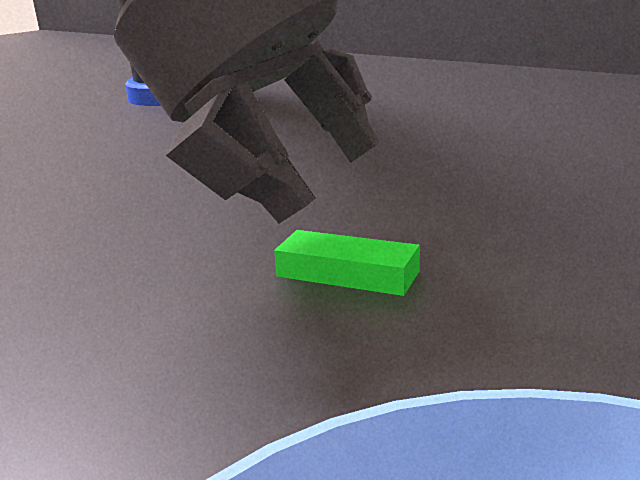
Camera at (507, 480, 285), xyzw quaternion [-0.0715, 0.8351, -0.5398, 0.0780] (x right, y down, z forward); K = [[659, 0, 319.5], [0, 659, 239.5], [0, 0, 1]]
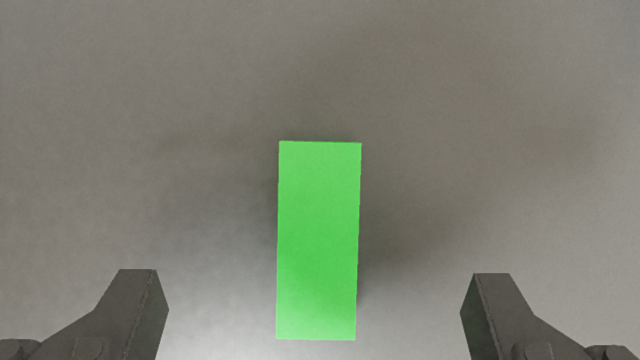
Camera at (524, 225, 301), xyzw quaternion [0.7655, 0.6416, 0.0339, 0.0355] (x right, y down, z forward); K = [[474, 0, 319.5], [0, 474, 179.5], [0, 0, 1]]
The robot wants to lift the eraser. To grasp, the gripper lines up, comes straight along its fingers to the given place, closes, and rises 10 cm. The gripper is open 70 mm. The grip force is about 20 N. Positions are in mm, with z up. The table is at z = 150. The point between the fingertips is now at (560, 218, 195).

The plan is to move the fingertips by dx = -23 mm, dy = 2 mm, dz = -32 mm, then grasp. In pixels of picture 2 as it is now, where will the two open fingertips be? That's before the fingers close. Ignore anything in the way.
(190, 177) and (428, 180)

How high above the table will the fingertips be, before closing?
12 mm

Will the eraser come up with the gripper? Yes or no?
Yes

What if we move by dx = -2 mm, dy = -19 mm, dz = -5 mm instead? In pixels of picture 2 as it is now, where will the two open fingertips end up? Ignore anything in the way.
(92, 289) and (382, 292)

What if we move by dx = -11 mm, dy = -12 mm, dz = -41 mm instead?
(160, 219) and (383, 222)
